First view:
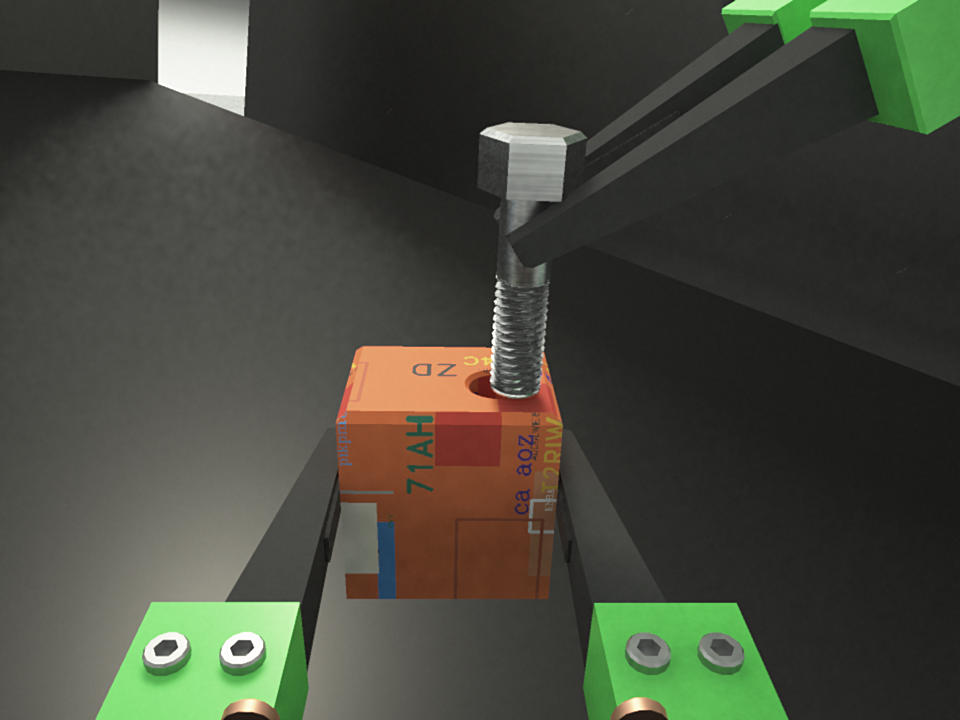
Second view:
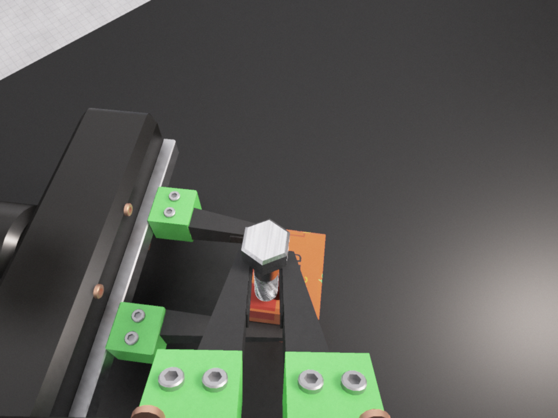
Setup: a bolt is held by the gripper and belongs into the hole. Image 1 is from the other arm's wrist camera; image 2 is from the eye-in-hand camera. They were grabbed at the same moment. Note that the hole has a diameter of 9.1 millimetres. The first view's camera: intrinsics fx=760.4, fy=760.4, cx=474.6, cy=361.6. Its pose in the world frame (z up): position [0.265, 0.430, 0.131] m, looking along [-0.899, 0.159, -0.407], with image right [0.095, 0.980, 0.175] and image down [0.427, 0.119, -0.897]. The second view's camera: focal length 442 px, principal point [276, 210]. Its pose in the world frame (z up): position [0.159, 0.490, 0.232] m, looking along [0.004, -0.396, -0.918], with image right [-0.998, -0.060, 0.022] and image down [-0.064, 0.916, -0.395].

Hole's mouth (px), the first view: [497, 383]
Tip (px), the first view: [515, 387]
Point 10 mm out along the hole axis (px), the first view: [499, 325]
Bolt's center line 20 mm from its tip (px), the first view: [524, 264]
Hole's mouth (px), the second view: [277, 287]
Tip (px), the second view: [266, 291]
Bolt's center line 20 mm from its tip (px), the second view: [266, 267]
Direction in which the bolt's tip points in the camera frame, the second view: [-0.02, 0.52, 0.86]
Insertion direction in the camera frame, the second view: [-0.03, 0.53, 0.85]
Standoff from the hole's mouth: 0.1 cm
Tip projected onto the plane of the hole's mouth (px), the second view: [266, 292]
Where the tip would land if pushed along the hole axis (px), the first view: [514, 394]

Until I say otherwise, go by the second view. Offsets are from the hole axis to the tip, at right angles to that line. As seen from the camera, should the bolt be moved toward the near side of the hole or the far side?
far

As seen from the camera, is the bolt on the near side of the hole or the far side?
near

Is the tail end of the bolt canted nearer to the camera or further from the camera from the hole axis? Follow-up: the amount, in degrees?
1° nearer
